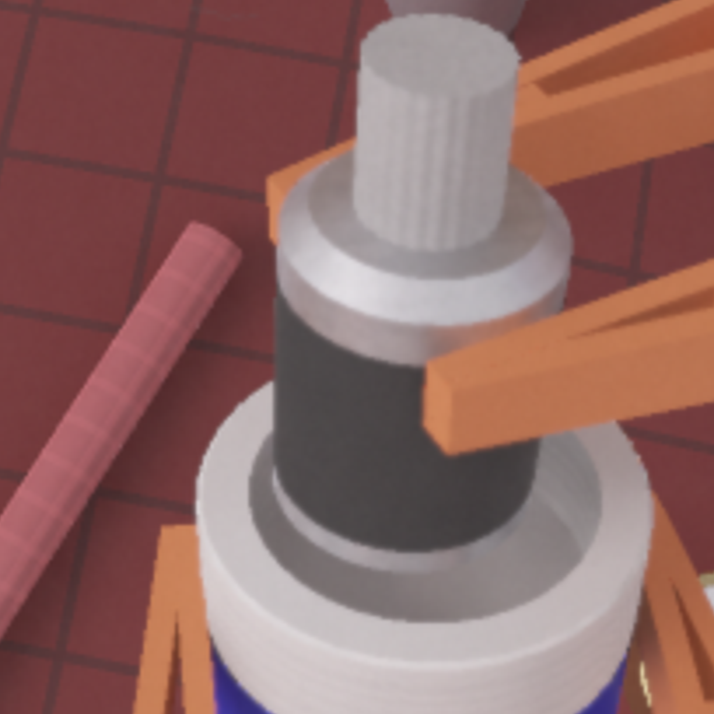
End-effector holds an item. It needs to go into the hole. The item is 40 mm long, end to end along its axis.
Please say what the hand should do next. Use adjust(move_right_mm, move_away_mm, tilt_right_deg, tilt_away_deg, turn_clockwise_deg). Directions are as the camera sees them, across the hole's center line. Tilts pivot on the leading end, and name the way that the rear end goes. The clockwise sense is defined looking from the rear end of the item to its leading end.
adjust(1.9, 1.1, -3, 1, 0)
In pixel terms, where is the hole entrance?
[425, 488]
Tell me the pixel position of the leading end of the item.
[400, 492]
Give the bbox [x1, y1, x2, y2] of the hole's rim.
[249, 371, 602, 622]
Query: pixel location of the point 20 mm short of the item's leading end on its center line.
[419, 294]
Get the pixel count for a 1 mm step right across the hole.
12.8
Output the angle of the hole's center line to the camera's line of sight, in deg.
45 degrees
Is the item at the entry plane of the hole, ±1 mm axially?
yes
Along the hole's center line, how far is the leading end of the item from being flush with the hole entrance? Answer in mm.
0.5 mm
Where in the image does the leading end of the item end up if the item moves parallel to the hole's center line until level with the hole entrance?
[400, 497]
